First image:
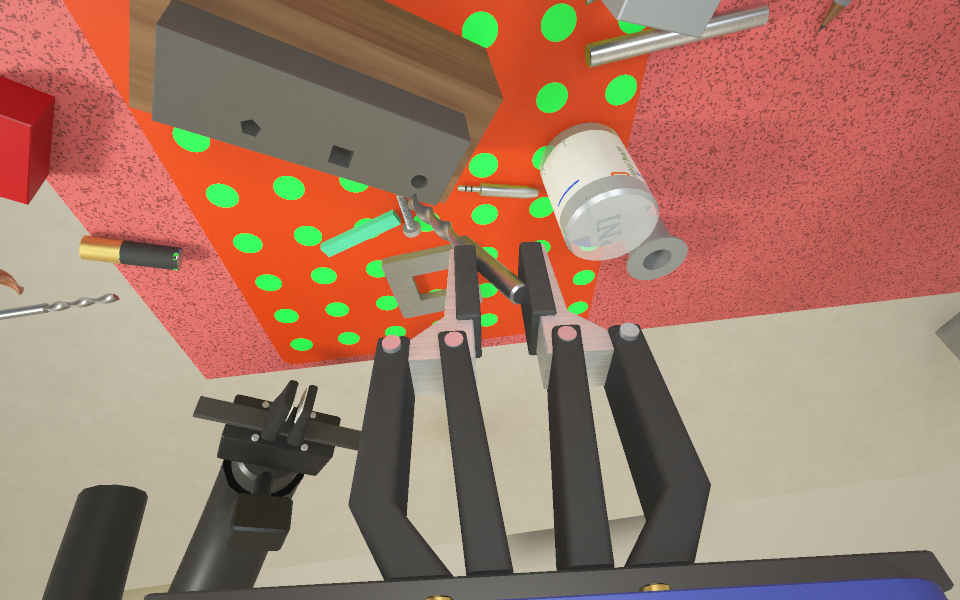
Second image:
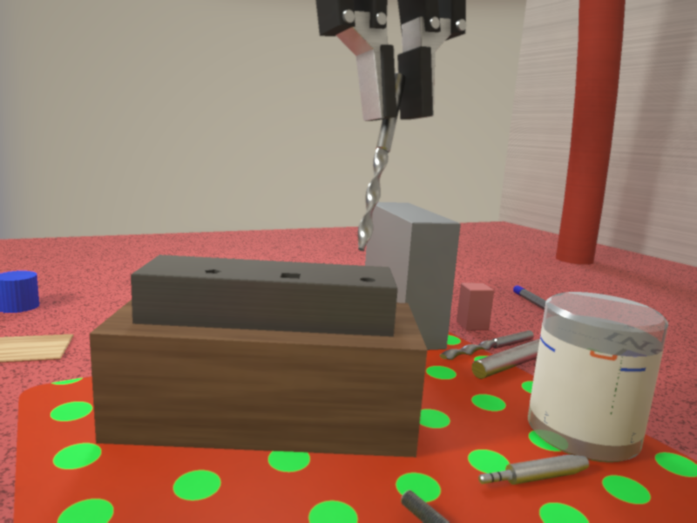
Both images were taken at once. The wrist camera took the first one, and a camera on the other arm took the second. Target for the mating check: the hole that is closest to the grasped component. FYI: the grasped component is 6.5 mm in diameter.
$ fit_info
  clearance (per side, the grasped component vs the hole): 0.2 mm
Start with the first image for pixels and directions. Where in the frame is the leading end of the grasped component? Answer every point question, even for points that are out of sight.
(412, 201)
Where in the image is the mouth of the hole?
(419, 181)
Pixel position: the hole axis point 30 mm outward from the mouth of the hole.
(424, 230)
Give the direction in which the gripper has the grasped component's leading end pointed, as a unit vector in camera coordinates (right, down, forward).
[-0.45, -0.46, 0.77]
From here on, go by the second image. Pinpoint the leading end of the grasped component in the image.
(361, 249)
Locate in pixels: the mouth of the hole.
(367, 279)
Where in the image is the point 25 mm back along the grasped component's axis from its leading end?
(373, 194)
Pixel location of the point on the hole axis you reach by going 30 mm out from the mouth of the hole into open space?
(372, 210)
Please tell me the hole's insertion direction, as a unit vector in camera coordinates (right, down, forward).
[-0.06, 0.97, 0.24]
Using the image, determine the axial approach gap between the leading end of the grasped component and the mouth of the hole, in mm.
13.3 mm
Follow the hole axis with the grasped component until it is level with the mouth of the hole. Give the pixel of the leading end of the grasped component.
(359, 279)
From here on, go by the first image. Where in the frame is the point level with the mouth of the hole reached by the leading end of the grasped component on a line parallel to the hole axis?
(410, 180)
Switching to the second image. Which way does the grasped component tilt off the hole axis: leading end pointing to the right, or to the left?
left
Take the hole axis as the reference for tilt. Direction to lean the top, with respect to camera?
Toward the camera.
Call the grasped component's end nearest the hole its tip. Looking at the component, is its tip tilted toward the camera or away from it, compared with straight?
toward
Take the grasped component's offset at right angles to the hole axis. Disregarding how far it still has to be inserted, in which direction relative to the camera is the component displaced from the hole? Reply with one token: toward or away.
toward
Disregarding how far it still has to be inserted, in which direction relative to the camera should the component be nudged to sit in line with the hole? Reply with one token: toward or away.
away
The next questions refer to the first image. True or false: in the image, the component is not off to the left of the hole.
False
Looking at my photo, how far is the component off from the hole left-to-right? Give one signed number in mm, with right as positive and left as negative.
-3.7 mm
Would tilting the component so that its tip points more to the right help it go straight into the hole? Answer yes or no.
yes
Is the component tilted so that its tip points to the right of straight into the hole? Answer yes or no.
no
